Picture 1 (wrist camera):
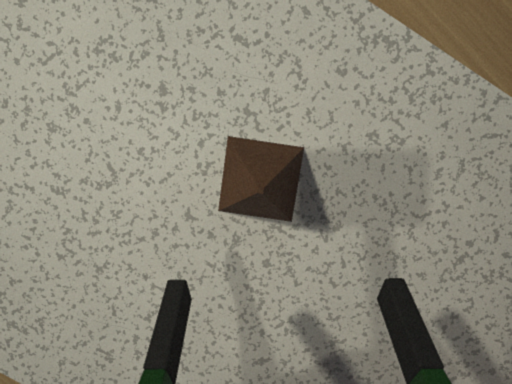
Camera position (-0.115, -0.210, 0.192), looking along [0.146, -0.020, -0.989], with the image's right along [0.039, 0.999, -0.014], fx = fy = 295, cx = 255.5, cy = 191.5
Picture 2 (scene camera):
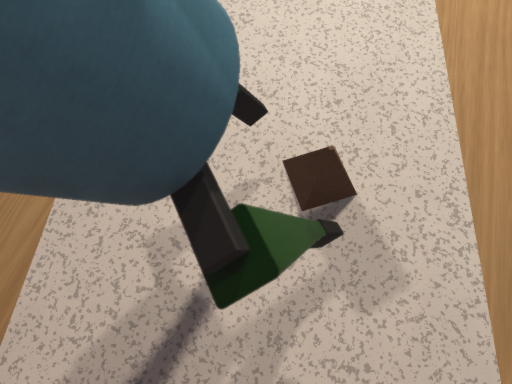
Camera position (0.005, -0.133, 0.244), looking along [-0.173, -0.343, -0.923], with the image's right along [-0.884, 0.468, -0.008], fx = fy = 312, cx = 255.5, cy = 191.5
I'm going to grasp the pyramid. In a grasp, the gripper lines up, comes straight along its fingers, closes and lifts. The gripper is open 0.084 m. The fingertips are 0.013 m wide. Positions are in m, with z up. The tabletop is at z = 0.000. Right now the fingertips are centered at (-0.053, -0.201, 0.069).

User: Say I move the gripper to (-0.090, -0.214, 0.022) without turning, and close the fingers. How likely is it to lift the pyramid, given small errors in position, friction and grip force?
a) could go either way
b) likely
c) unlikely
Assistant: a

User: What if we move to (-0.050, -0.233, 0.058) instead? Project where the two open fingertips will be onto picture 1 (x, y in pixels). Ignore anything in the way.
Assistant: (129, 286) and (302, 285)

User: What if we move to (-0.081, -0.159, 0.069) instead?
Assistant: (283, 225) and (482, 223)

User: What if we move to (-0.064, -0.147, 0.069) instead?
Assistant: (310, 261) and (506, 260)
